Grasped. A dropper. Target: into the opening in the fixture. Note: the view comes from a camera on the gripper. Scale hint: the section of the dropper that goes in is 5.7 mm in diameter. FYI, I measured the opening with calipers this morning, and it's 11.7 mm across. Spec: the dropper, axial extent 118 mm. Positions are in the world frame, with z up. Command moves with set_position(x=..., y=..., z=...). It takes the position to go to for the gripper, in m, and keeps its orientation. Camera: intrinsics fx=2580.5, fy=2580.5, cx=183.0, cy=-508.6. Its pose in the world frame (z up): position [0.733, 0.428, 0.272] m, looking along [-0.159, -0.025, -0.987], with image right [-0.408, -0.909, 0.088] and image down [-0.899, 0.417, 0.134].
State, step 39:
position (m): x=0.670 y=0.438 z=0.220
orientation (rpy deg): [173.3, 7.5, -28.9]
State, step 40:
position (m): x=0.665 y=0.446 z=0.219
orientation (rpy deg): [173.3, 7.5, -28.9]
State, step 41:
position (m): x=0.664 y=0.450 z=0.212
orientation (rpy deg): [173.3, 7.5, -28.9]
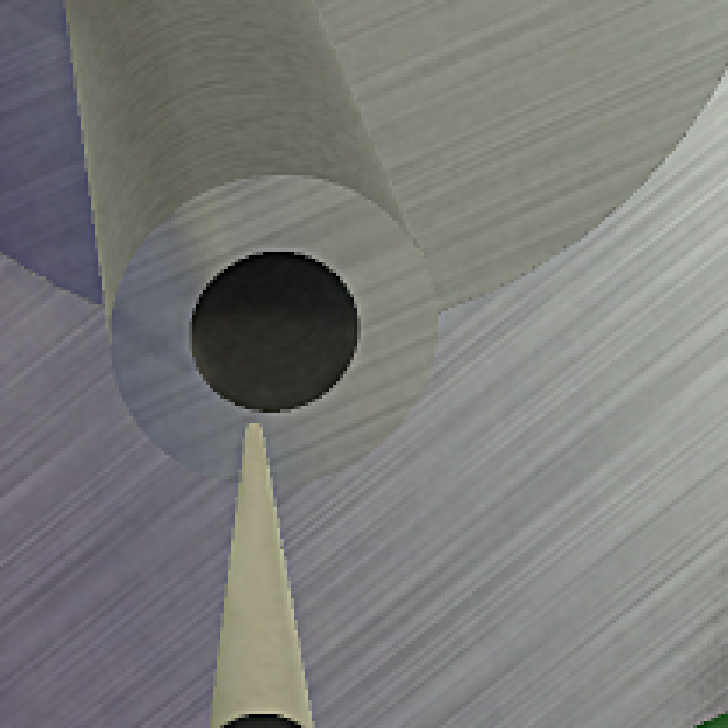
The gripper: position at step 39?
x=0.670 y=0.438 z=0.220

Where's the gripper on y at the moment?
0.450 m

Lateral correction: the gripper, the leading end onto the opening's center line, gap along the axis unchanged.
set_position(x=0.667, y=0.446, z=0.212)
